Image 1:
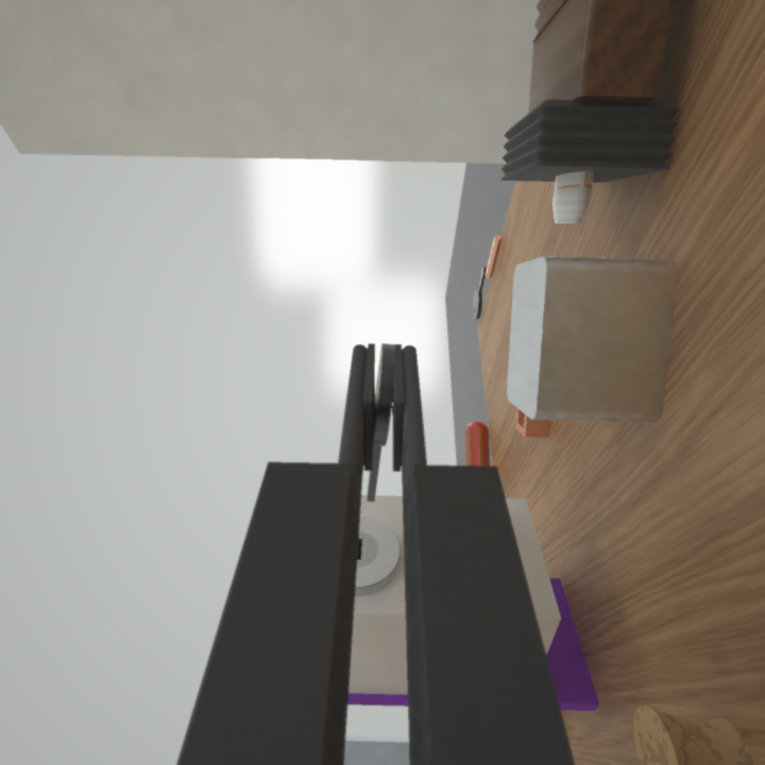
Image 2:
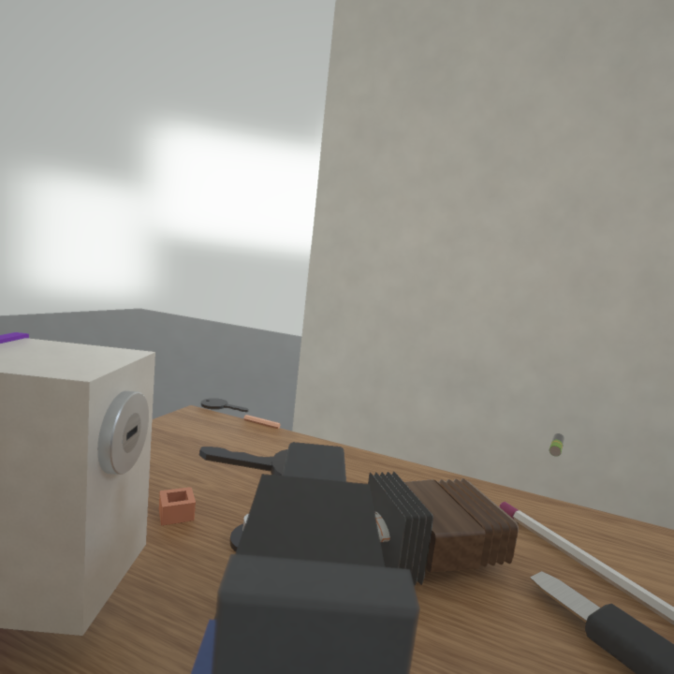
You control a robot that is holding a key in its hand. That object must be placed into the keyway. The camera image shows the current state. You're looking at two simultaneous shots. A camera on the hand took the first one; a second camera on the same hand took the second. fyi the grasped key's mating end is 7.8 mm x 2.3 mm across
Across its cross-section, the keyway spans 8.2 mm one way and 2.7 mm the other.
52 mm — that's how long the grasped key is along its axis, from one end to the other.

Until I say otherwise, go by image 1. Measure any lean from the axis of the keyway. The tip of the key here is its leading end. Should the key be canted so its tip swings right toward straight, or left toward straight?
Right

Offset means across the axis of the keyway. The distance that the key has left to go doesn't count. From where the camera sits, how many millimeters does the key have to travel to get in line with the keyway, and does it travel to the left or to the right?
4 mm, to the left
